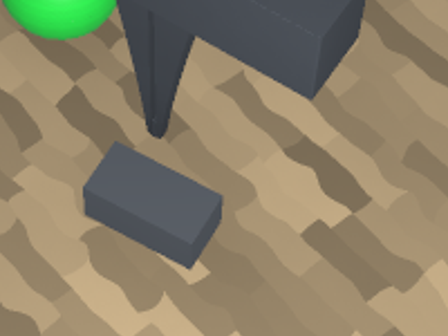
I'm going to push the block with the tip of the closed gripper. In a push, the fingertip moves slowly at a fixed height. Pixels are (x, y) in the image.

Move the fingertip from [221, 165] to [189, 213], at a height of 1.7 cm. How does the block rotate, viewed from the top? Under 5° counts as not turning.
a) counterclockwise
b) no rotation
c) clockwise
c
